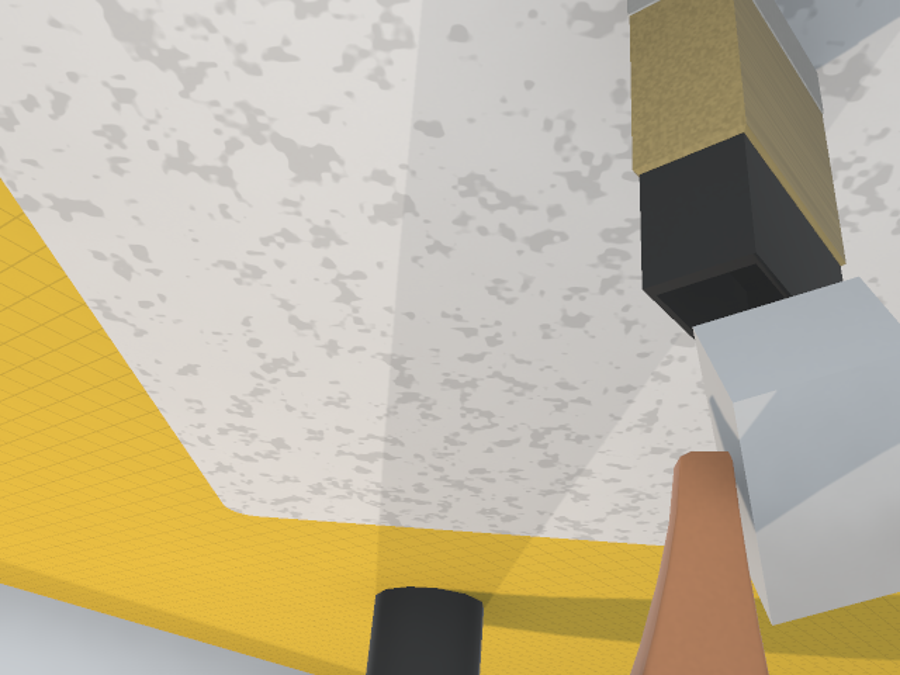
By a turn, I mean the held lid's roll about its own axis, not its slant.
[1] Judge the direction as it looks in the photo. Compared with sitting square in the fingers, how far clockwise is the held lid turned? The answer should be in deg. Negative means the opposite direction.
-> -16
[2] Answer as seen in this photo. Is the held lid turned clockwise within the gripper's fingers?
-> no
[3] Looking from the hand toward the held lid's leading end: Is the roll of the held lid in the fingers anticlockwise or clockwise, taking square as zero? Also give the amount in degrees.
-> anticlockwise, 16°
